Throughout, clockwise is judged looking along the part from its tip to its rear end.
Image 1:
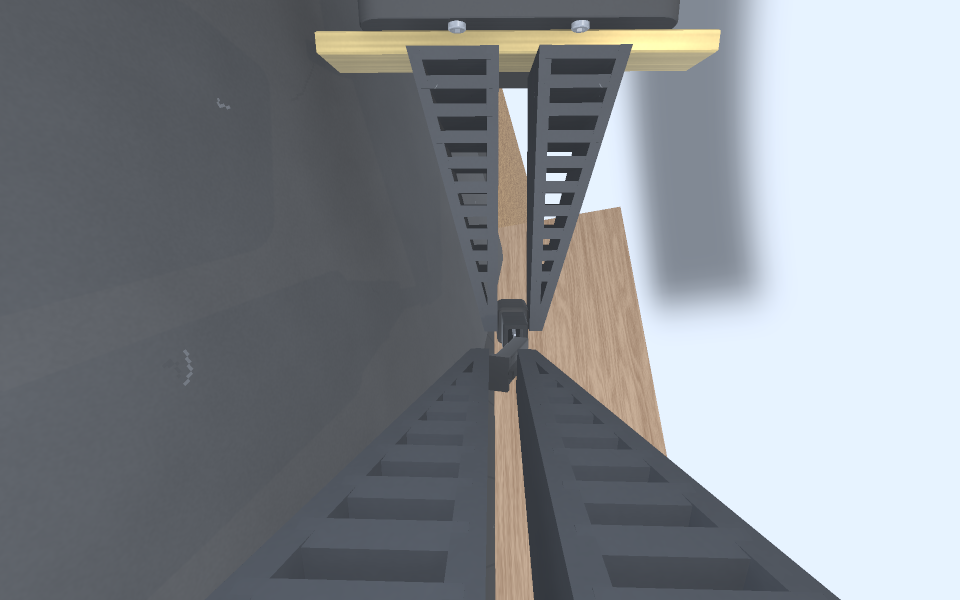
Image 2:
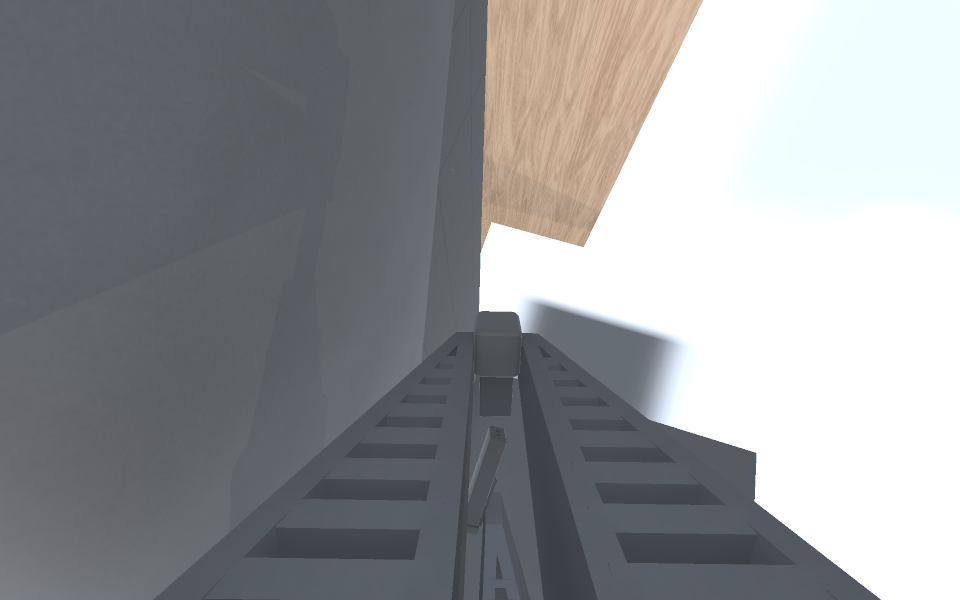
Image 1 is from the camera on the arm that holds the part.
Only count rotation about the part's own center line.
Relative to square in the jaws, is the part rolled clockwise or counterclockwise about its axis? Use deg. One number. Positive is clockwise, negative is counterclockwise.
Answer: -1
